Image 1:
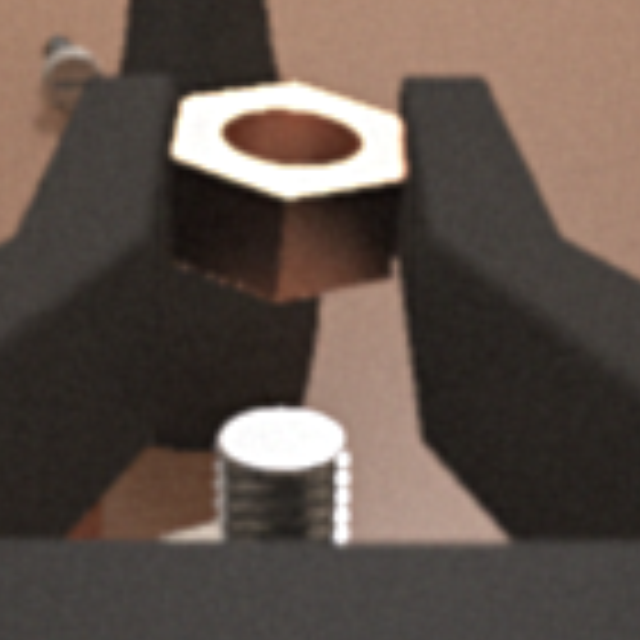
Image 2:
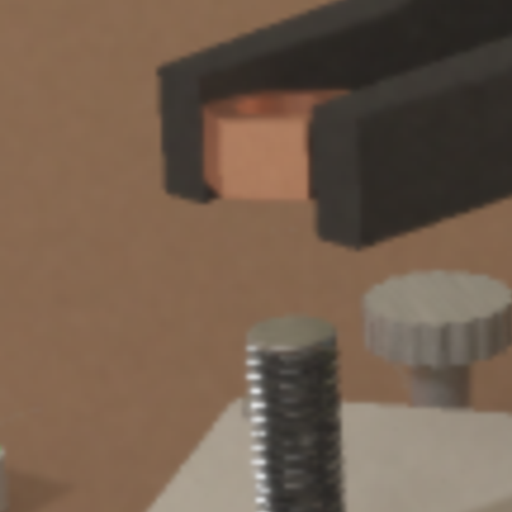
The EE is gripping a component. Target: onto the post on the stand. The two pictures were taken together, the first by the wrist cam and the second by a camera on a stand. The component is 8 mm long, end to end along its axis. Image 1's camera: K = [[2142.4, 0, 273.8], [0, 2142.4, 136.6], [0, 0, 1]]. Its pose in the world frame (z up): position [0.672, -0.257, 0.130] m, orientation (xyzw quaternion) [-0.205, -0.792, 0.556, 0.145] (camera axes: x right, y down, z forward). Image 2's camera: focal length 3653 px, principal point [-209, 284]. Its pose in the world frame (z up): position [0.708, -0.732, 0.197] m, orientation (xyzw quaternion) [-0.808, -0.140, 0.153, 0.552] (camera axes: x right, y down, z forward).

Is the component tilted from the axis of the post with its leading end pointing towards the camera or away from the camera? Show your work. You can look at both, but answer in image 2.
If it were straight, the component would be seen about 71° from end-on
It's seen about 78° from end-on
Its back end leans 78 - 71 = 7° away from the camera, so its leading end points towards the camera
So: towards

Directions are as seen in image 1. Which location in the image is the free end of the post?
[281, 437]

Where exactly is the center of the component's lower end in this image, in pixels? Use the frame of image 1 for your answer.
[281, 241]

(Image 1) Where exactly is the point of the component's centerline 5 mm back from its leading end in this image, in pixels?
[287, 180]

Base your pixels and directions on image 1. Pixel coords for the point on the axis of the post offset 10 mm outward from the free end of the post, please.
[281, 317]

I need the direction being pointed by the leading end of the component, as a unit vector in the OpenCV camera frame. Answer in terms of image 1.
[-0.08, 0.90, 0.42]

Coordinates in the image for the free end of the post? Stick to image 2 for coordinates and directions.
[291, 331]

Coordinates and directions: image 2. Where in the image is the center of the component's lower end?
[289, 184]

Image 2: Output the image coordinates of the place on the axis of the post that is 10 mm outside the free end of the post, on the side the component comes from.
[287, 243]

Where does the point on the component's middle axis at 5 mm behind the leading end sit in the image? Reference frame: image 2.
[287, 138]

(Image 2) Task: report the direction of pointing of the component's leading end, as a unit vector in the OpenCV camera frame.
[0.07, 0.97, 0.23]

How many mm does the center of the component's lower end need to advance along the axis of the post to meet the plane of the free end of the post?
16.4 mm

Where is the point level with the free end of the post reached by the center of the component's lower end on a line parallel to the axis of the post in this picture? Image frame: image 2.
[296, 329]

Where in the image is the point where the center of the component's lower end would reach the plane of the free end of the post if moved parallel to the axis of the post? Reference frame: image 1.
[280, 441]

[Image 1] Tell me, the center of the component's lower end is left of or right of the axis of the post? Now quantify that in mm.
0.0 mm
